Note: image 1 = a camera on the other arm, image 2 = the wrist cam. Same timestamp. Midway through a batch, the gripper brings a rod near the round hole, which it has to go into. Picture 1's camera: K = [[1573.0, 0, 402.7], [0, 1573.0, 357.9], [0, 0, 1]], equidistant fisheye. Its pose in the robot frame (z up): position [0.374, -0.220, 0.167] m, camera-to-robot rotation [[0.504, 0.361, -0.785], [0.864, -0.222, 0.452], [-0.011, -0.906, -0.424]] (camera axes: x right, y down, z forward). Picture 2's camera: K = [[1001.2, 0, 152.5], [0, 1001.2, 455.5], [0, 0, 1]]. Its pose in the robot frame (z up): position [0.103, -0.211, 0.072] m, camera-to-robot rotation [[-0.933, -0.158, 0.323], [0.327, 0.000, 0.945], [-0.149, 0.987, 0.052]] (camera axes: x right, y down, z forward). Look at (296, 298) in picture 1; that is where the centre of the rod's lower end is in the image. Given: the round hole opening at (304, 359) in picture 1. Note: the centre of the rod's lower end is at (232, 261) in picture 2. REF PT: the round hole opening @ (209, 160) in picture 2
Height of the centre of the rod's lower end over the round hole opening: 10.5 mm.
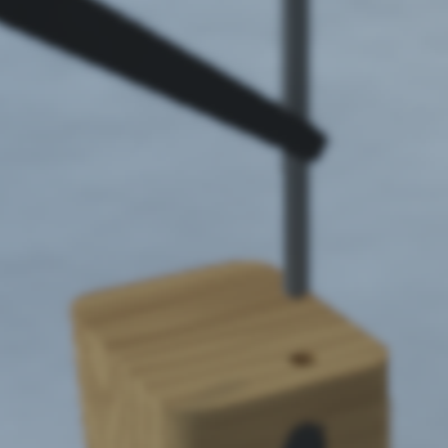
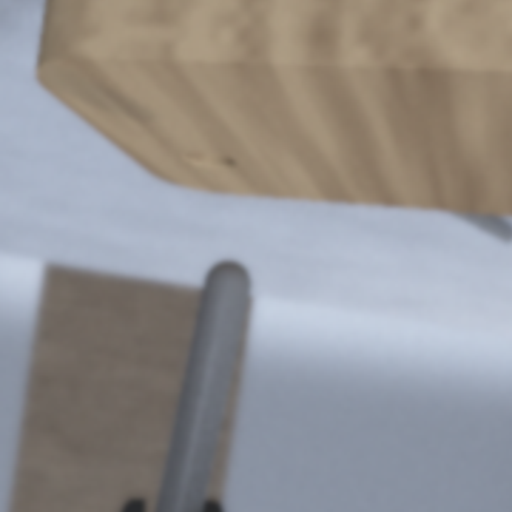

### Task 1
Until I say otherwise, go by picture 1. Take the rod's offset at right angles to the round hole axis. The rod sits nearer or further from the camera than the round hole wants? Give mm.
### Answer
Further, 4.2 mm.
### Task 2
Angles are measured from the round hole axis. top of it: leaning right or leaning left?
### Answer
right
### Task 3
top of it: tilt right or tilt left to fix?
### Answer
left
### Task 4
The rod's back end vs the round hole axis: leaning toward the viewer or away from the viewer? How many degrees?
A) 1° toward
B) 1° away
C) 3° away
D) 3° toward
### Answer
D
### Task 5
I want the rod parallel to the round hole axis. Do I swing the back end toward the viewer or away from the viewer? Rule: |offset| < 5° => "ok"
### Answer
ok
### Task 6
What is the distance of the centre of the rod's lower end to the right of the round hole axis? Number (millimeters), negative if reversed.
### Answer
-0.9
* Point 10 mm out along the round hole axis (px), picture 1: (302, 309)
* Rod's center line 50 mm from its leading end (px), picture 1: (295, 35)
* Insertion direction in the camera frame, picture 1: [0.01, 0.91, 0.42]
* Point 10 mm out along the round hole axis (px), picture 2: (195, 251)
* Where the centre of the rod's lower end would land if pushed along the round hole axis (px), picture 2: (247, 165)
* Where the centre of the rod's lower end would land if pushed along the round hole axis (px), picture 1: (299, 350)
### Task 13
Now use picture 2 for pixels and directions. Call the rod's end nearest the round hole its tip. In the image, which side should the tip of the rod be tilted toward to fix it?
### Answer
Left
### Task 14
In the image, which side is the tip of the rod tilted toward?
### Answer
Right
